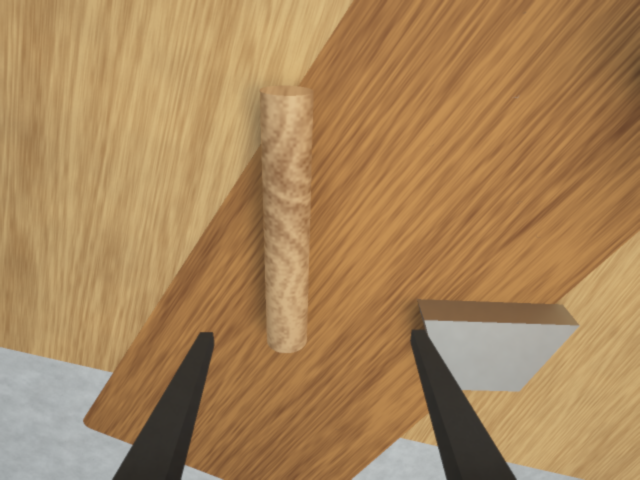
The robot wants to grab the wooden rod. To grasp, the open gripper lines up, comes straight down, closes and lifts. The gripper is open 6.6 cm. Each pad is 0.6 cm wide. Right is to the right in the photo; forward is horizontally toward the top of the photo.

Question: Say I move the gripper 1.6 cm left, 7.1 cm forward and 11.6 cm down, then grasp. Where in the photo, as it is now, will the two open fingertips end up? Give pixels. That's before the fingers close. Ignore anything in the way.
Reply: (208, 63) and (344, 63)

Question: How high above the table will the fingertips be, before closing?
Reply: 0.6 cm

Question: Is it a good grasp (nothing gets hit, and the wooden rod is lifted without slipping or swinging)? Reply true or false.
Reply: false
